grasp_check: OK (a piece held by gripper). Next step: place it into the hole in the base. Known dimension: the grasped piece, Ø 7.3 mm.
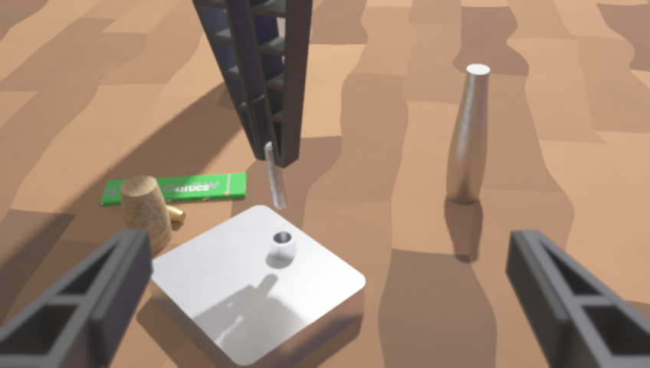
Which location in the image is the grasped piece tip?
(281, 205)
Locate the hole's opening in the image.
(282, 237)
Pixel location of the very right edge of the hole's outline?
(291, 236)
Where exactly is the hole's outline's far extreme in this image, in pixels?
(281, 231)
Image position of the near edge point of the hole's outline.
(282, 243)
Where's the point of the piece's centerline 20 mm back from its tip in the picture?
(275, 172)
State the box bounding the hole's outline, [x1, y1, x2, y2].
[273, 231, 291, 243]
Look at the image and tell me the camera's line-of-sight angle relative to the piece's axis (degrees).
56.8
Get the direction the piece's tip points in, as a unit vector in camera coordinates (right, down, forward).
[0.11, 0.84, 0.53]
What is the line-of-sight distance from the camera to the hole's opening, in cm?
33.6 cm
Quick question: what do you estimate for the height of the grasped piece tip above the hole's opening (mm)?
20.5
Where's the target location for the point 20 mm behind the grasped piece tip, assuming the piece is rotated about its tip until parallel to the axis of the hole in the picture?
(279, 173)
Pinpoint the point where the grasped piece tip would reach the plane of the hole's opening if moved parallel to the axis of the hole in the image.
(284, 236)
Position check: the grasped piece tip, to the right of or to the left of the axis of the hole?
Right
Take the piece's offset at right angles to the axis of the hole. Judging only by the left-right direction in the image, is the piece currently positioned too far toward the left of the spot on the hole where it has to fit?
No
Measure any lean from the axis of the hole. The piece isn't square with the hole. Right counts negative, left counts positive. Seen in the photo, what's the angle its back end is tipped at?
4.6°
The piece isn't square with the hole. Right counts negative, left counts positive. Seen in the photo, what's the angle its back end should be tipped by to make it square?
-4.6°
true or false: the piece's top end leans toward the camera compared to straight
false
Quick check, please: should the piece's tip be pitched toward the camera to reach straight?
No
